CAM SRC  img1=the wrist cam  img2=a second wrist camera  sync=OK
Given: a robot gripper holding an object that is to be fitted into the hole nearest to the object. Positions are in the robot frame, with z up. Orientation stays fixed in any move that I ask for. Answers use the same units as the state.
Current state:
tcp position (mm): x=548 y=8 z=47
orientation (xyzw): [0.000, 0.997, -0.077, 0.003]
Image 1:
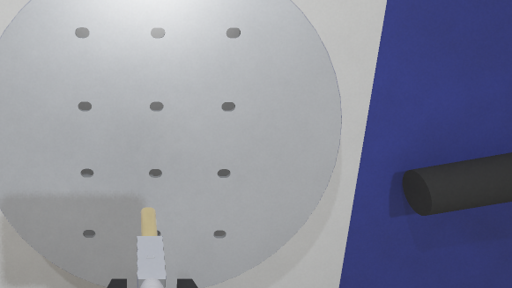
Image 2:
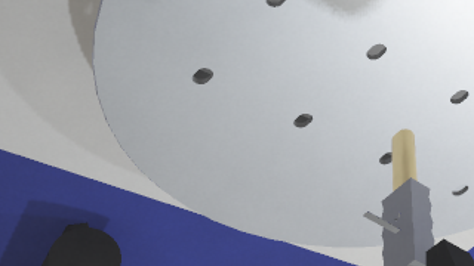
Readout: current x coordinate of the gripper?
548
